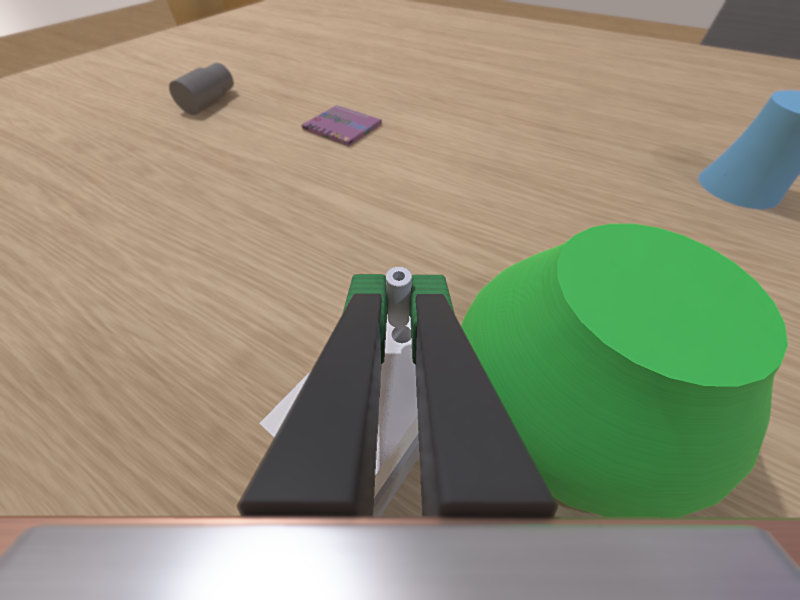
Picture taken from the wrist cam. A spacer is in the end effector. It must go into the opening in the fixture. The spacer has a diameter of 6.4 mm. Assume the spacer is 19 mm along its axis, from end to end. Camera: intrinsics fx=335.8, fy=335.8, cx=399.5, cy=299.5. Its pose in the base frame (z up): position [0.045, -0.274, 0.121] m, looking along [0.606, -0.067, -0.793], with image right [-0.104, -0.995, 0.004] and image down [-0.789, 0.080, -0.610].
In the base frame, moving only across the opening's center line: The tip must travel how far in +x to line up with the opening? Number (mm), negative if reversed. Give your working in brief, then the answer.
Move right ≈ 1.1 mm, along [-0.11, -0.99, 0.00]
Move away from the camera ≈ 0.7 mm, along [0.99, -0.11, 0.00]
x: 1.1 × -0.11 + 0.7 × 0.99 = 0.6 mm
=> 0.6
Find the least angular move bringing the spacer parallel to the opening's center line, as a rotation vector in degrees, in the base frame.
[0, 1, 0]
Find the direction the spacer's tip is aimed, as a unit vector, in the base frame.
[0.02, 0.00, -1.00]
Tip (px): (398, 318)
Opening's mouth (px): (402, 334)
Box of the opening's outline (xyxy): [391, 325, 412, 343]
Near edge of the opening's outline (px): (401, 343)
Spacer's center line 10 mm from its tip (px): (398, 297)
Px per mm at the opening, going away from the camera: 2.7
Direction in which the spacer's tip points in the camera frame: [-0.01, 0.60, 0.80]
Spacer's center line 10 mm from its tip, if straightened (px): (398, 297)
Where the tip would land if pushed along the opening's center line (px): (398, 336)
